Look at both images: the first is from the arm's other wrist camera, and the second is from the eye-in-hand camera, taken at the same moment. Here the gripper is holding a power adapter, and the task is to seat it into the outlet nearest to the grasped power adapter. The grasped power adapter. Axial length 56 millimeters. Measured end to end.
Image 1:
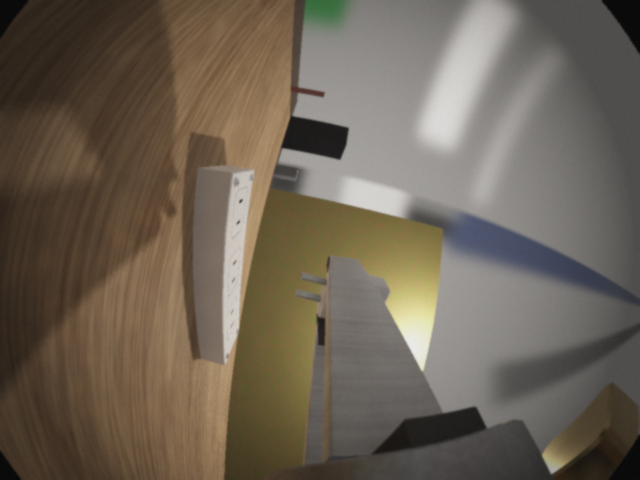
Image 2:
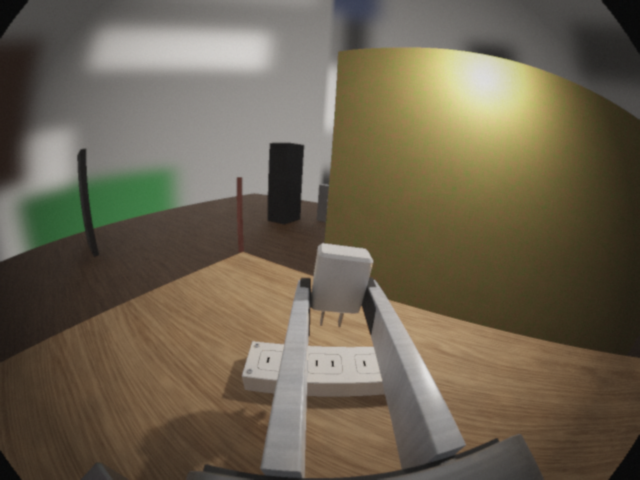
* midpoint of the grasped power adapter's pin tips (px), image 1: (298, 284)
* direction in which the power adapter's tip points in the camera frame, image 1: [-0.96, -0.26, -0.09]
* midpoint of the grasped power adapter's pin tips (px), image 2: (330, 324)
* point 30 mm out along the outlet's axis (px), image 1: (280, 281)
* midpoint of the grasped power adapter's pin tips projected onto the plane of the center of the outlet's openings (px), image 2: (324, 362)
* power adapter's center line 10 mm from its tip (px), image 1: (313, 288)
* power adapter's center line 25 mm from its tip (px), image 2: (336, 294)
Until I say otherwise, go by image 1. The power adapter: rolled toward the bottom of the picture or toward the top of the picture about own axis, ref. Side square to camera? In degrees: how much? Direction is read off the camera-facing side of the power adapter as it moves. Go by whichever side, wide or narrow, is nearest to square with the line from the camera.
down, 29.9°
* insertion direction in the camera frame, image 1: [-0.98, -0.20, -0.07]
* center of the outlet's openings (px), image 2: (324, 363)
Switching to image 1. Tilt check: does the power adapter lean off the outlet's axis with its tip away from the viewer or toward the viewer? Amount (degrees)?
toward, 1.9°
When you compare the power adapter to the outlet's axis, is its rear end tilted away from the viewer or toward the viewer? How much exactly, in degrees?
away, 1.9°
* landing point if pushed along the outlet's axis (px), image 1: (234, 271)
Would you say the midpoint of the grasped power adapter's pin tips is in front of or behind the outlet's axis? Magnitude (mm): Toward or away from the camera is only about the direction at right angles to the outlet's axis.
behind, 0.6 mm
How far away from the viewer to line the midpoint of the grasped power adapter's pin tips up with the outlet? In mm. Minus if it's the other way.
-0.6
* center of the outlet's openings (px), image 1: (234, 271)
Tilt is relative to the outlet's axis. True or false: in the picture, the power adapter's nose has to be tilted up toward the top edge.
False
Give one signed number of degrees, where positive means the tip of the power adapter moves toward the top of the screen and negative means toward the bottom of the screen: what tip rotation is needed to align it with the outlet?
-3.7
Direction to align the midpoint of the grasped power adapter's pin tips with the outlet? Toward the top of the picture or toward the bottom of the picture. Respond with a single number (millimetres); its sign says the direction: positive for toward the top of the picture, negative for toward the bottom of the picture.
-0.3
